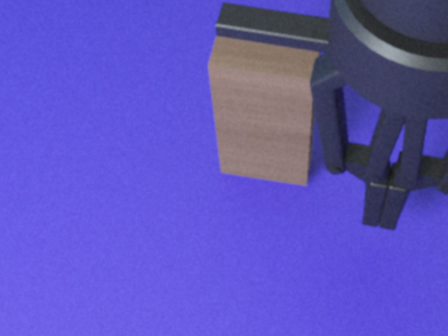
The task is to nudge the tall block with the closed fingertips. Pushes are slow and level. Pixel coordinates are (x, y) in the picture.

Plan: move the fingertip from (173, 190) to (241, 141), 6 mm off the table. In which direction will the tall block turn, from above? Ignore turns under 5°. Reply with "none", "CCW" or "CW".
CW
